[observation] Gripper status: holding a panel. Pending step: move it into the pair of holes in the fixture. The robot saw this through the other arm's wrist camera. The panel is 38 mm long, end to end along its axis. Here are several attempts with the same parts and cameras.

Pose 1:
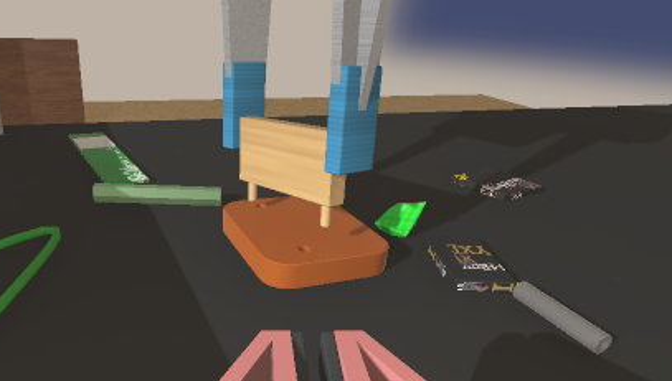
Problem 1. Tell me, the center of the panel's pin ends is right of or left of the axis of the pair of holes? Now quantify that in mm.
Right, 2 mm

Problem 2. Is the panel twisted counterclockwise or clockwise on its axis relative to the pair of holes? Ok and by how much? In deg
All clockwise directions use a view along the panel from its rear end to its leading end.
Counterclockwise, 16.5°

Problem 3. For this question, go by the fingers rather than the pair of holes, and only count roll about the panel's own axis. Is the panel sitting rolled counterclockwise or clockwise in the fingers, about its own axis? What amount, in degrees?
0.0°

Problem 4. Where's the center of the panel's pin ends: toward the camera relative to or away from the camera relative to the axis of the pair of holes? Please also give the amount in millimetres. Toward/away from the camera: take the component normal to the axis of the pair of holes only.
Toward, 2 mm

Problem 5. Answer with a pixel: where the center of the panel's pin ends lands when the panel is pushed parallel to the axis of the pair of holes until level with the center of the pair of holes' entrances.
(284, 227)

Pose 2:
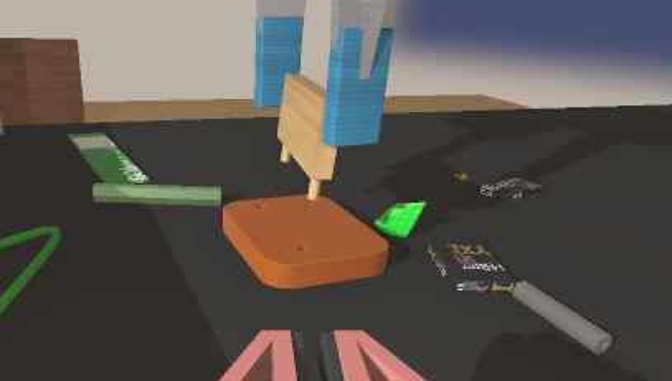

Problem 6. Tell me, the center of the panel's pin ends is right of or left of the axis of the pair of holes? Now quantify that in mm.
Right, 5 mm

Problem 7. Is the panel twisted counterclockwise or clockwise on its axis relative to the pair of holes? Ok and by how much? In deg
Clockwise, 11.3°

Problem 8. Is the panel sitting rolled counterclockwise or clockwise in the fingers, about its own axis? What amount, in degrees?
Clockwise, 11.3°

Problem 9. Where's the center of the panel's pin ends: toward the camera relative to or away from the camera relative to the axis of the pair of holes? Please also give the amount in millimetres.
Toward, 2 mm

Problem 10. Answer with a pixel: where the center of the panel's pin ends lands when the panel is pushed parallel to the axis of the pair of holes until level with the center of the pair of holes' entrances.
(292, 228)

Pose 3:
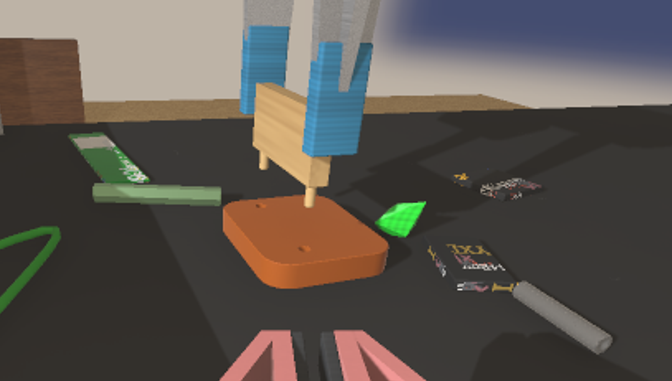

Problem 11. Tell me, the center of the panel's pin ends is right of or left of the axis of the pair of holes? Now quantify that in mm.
0 mm

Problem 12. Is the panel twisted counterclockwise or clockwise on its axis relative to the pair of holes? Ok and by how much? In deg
0.0°

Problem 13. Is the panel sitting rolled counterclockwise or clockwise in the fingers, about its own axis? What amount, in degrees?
0.0°

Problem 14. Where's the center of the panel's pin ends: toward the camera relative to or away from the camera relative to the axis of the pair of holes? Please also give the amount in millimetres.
0 mm

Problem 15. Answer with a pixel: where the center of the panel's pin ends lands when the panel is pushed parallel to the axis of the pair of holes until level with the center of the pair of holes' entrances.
(280, 225)

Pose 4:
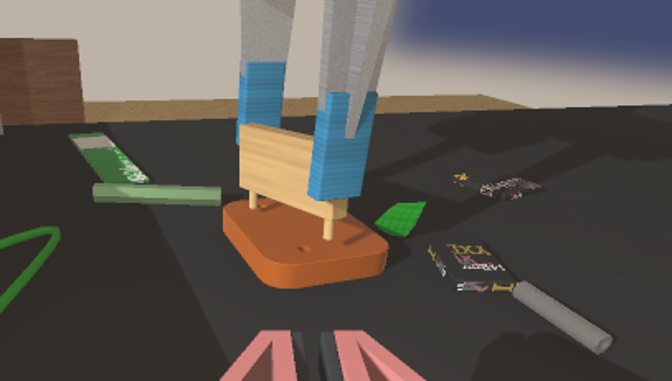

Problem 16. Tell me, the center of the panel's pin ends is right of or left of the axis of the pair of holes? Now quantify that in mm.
Right, 3 mm

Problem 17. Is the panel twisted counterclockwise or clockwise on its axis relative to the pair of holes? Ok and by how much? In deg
Counterclockwise, 17.6°

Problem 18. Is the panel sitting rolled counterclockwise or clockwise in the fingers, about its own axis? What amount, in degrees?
Counterclockwise, 13.8°

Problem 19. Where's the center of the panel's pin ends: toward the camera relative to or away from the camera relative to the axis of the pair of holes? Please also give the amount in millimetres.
Toward, 6 mm

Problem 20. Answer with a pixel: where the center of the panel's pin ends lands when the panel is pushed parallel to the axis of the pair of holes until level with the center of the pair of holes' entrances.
(287, 232)

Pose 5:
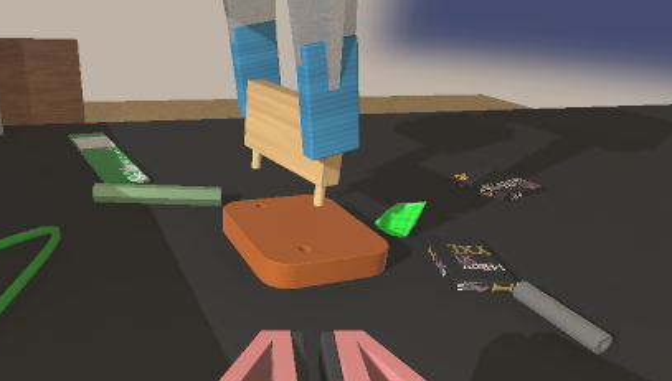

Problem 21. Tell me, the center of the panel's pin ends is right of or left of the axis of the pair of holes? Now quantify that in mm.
0 mm

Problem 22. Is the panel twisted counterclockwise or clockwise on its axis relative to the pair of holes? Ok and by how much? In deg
Counterclockwise, 9.2°

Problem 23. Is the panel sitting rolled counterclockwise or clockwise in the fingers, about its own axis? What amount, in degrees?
Counterclockwise, 9.2°

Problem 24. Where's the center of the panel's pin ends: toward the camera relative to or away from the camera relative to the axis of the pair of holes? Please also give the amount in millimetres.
Toward, 3 mm

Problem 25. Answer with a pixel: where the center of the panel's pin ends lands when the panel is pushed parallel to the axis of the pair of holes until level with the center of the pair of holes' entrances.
(280, 228)

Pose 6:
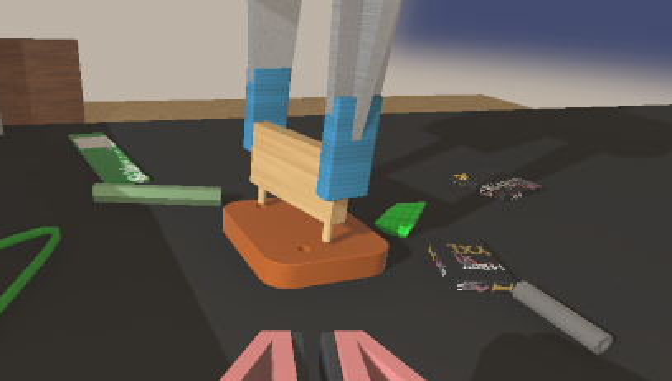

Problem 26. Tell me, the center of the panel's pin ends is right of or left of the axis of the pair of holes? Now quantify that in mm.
Right, 5 mm

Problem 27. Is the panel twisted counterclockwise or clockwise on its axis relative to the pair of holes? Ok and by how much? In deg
Counterclockwise, 12.4°

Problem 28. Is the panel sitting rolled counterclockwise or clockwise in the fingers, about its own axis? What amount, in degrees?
Counterclockwise, 8.0°

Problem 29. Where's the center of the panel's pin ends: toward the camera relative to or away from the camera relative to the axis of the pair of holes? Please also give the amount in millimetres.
Away, 3 mm

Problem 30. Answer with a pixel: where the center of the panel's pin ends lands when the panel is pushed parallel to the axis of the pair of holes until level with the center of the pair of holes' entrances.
(291, 224)

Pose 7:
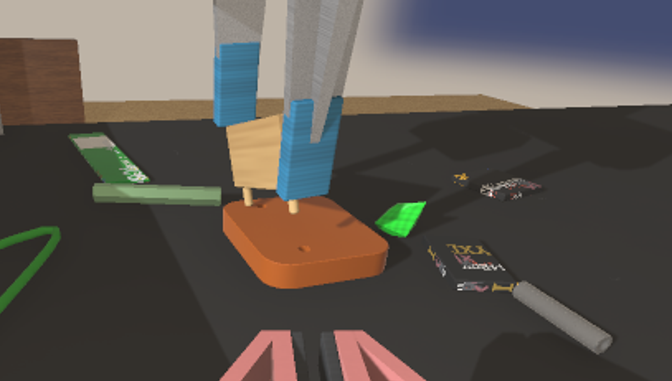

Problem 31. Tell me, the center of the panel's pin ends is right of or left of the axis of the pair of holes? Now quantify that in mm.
Left, 5 mm

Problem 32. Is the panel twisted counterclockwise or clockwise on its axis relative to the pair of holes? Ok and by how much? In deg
Counterclockwise, 2.3°

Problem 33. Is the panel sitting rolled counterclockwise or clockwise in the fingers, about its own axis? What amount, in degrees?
Counterclockwise, 1.2°

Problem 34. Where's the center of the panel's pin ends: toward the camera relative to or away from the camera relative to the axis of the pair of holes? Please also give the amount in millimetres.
Toward, 2 mm

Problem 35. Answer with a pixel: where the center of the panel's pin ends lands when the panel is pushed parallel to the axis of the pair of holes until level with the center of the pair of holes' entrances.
(268, 226)

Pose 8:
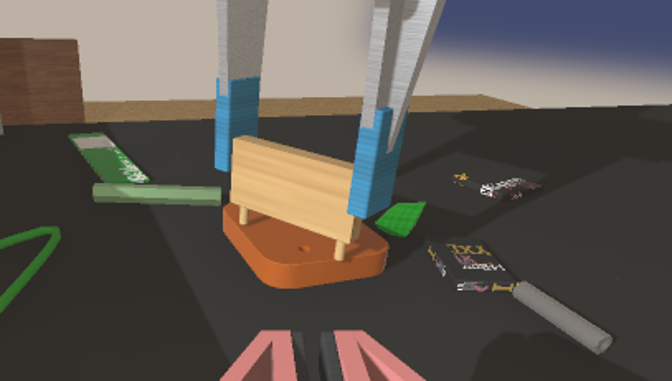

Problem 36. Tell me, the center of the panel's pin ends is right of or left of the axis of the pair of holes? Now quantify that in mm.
Right, 4 mm

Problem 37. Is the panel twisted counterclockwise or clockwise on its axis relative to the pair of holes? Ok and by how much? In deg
Counterclockwise, 32.2°

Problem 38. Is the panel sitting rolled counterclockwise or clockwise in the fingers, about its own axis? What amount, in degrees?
Counterclockwise, 4.3°

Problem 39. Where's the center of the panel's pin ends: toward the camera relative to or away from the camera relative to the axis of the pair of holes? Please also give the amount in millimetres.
Toward, 16 mm

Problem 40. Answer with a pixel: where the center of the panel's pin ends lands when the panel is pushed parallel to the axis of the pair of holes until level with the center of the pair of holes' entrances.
(288, 241)
